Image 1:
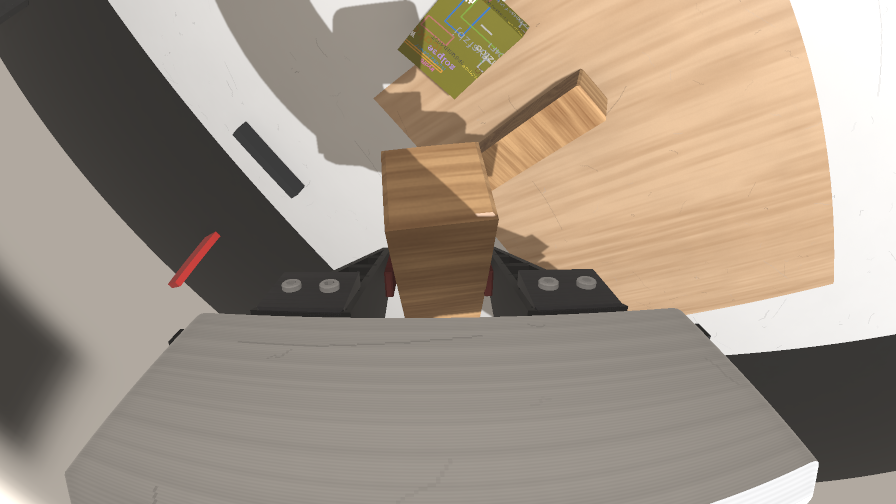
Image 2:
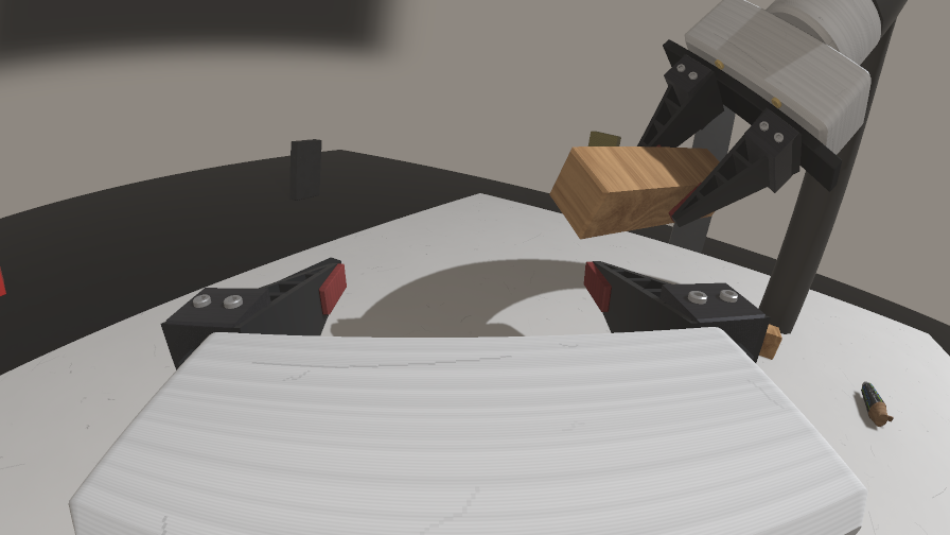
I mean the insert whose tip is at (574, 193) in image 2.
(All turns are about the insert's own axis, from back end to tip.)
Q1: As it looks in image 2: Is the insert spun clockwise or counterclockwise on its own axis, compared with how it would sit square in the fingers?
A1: Clockwise
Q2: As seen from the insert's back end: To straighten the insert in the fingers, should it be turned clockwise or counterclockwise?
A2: Clockwise
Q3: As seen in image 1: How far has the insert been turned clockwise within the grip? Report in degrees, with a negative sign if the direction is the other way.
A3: -7
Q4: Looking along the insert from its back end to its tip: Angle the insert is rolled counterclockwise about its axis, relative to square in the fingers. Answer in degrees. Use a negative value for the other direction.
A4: 7
